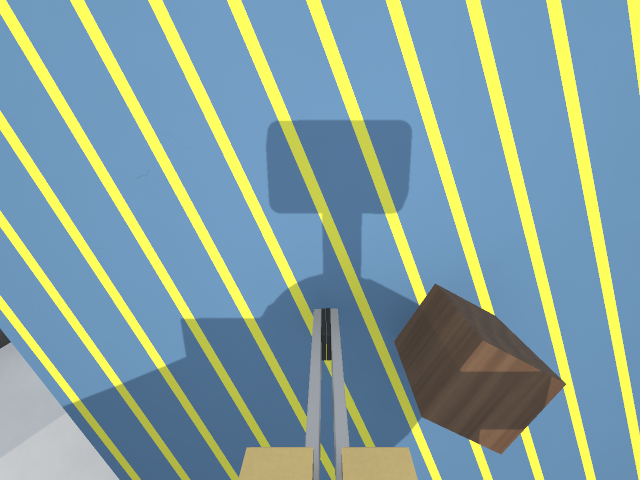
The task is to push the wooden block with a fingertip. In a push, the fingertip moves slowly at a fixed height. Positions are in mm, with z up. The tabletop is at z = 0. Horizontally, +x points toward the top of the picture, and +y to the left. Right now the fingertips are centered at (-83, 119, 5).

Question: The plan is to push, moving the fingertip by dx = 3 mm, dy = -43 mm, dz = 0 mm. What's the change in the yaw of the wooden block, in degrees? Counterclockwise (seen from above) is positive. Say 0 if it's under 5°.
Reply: -14
